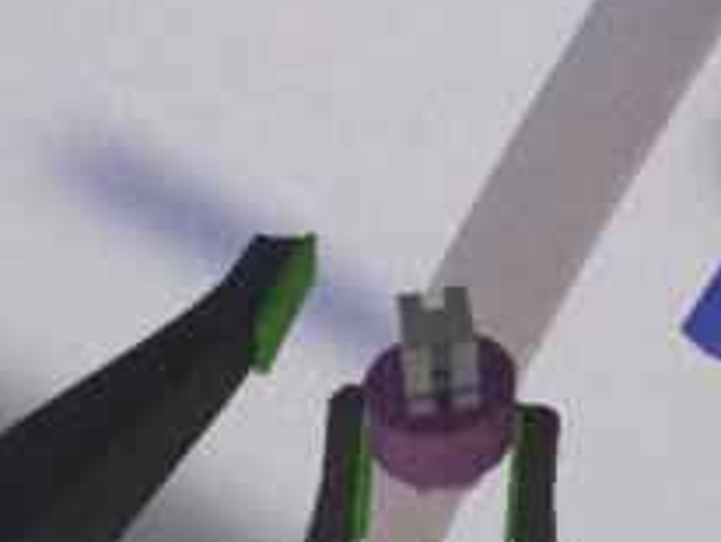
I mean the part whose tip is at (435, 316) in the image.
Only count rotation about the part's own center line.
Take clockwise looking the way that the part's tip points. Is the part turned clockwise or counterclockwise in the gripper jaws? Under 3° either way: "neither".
clockwise

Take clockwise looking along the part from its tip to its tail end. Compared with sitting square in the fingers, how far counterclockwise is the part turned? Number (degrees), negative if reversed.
18

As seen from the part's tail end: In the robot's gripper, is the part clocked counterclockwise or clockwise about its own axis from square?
clockwise
